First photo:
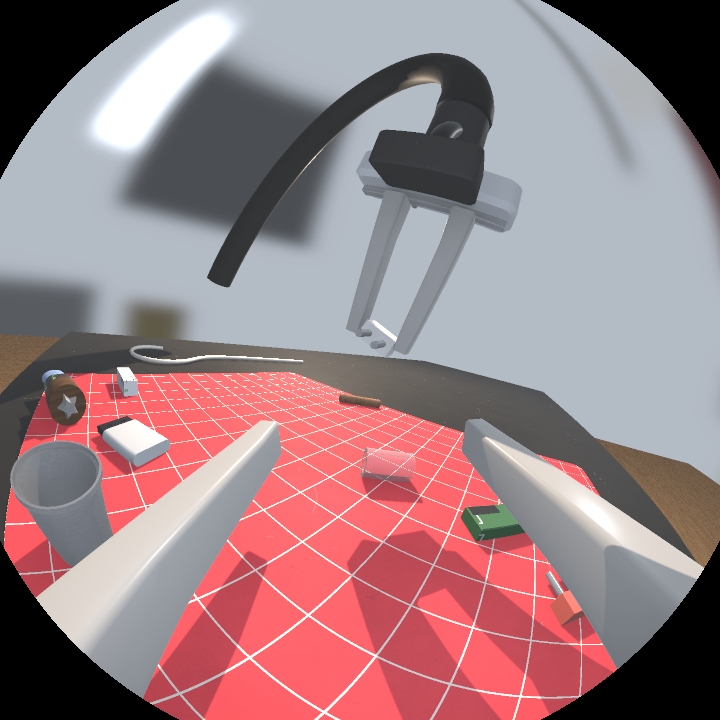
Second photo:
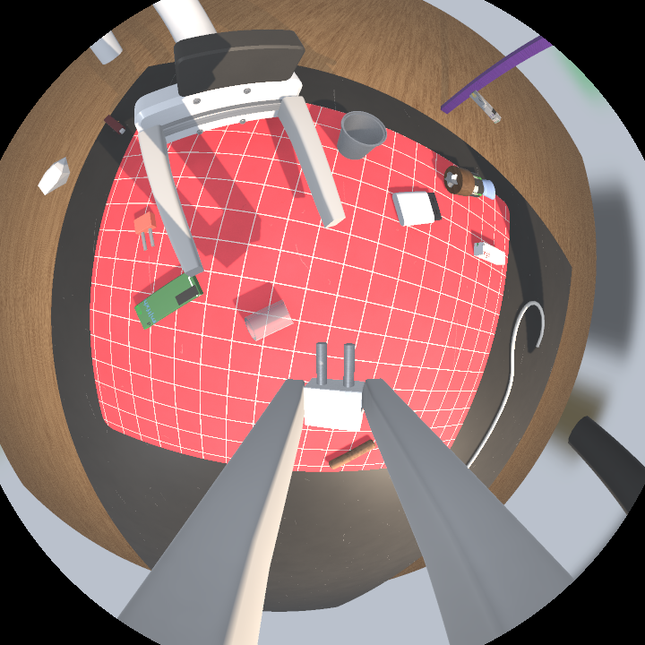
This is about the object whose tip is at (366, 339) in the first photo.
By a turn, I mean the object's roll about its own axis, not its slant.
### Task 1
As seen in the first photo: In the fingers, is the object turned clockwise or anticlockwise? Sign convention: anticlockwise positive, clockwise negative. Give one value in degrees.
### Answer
-15
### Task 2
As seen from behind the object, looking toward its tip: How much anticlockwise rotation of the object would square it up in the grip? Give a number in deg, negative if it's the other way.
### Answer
-15
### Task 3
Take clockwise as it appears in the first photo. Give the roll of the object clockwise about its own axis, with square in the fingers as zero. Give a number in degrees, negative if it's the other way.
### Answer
15
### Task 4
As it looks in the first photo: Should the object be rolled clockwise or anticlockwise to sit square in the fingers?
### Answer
anticlockwise
